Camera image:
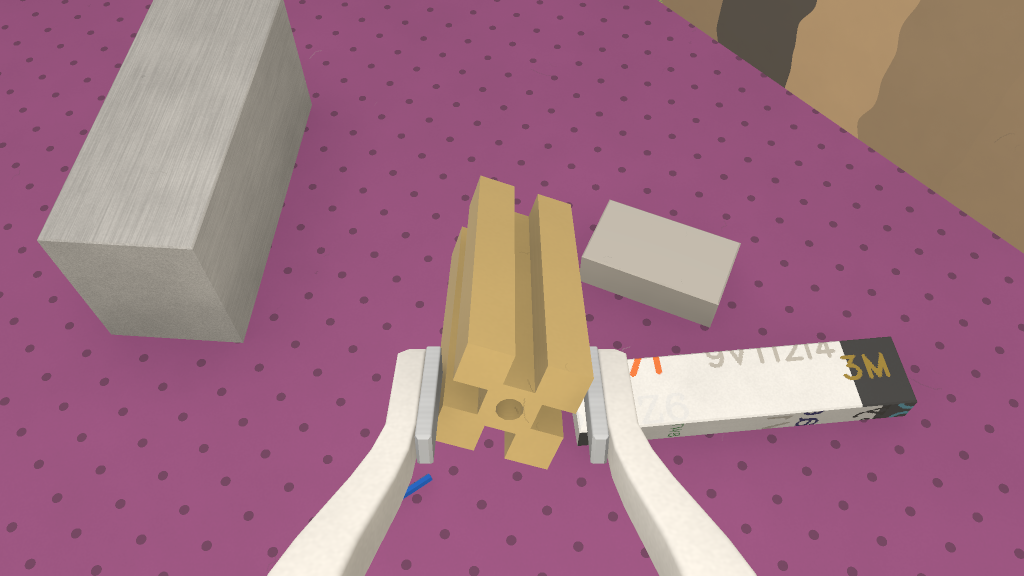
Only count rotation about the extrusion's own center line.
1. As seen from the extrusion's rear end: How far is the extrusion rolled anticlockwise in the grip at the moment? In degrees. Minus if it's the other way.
-19
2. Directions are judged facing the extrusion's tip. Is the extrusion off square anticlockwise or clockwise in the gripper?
Anticlockwise
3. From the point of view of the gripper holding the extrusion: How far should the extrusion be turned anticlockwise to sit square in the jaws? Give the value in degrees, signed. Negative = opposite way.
+19
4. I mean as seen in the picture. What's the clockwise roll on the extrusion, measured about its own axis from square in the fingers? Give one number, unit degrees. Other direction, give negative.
+19
